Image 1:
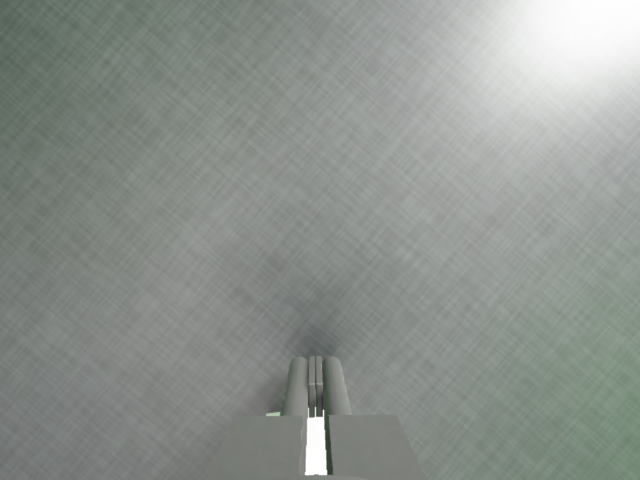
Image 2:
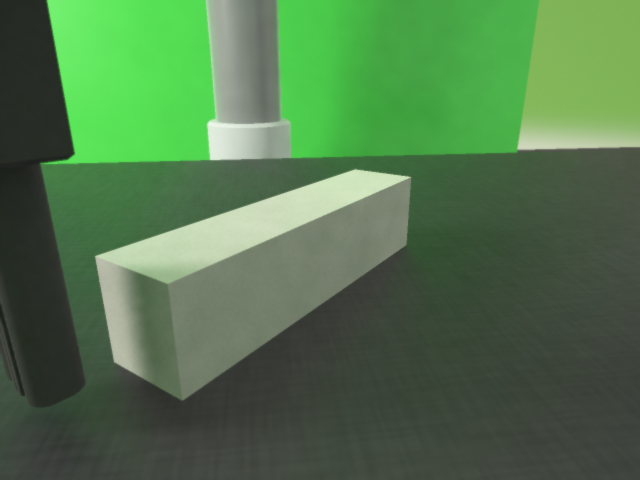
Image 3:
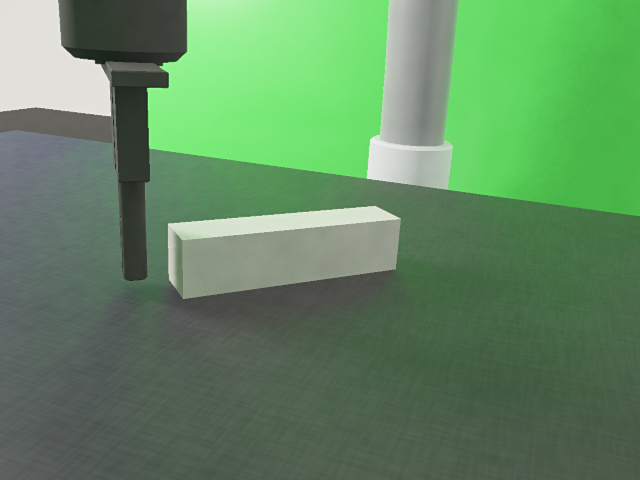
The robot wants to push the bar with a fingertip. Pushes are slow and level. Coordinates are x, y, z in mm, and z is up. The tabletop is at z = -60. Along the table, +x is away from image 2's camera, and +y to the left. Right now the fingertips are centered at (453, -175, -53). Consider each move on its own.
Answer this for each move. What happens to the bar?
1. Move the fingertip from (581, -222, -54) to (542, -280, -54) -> It slides, and turns clockwise by about 35° (seen from above).
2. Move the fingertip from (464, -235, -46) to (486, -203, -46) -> It slides, and turns clockwise by about 25° (seen from above).
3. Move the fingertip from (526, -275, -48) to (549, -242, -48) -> It slides, and turns counterclockwise by about 25° (seen from above).
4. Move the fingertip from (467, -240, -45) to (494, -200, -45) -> It slides, and turns clockwise by about 30° (seen from above).
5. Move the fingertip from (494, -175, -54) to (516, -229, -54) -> It slides, and turns counterclockwise by about 15° (seen from above).
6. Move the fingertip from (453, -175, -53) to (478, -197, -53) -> It slides along with almost no turn.
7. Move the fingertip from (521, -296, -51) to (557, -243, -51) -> It slides, and turns counterclockwise by about 30° (seen from above).
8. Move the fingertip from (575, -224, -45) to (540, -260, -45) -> It slides, and turns clockwise by about 25° (seen from above).
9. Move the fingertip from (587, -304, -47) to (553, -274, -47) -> It slides along with almost no turn.
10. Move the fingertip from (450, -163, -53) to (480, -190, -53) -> It slides along with almost no turn.
